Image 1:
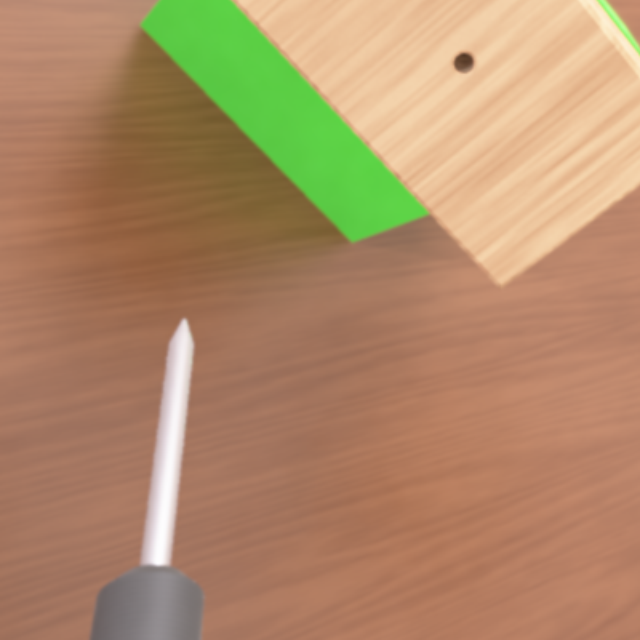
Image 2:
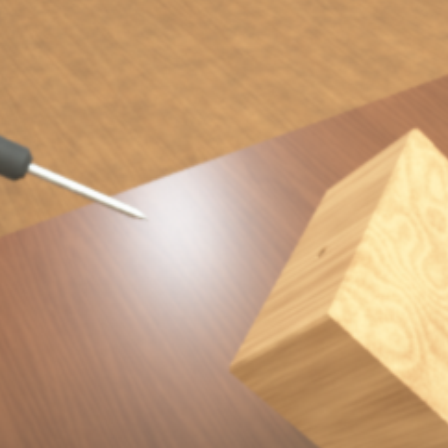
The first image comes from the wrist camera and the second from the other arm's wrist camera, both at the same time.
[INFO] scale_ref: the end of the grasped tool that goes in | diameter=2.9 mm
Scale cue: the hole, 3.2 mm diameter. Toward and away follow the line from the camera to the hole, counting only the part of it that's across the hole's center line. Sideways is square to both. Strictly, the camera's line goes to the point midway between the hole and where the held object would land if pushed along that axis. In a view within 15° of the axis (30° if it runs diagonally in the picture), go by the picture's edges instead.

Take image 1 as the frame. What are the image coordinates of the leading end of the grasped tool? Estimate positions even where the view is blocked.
(184, 320)

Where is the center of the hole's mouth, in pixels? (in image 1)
(463, 64)

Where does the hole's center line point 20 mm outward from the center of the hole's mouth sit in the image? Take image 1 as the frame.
(460, 98)

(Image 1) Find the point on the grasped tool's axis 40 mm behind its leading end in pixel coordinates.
(148, 621)

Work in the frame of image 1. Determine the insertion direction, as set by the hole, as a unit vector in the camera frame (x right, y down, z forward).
[-0.01, -0.39, 0.92]

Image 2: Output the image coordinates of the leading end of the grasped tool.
(147, 219)

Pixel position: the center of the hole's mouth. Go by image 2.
(321, 252)

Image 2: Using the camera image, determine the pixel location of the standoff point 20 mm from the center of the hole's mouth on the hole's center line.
(267, 201)

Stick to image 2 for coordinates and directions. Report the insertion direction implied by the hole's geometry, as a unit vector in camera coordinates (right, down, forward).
[0.70, 0.66, 0.26]

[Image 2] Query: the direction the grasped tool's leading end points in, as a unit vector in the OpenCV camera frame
[0.82, 0.38, 0.43]

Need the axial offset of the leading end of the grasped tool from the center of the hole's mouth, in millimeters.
37 mm

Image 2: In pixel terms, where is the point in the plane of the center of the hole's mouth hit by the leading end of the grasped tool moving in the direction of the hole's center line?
(238, 299)

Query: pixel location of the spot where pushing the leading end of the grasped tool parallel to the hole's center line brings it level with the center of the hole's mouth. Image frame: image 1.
(252, 211)

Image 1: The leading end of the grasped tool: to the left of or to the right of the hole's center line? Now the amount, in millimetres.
Left, 21 mm

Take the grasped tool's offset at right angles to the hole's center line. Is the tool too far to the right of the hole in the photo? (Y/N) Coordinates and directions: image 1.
N

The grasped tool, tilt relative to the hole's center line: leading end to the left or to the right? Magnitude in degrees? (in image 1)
Left, 16°

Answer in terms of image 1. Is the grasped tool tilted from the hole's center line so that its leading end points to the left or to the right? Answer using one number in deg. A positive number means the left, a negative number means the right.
+16

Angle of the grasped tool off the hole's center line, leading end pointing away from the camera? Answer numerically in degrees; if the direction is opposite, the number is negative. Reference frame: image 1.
-12

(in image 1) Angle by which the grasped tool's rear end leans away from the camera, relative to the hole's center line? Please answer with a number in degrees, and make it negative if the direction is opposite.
+12

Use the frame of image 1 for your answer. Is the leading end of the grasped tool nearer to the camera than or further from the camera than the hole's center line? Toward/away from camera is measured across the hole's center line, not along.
Further

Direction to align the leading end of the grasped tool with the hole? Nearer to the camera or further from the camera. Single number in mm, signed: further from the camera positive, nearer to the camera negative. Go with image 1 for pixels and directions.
-37
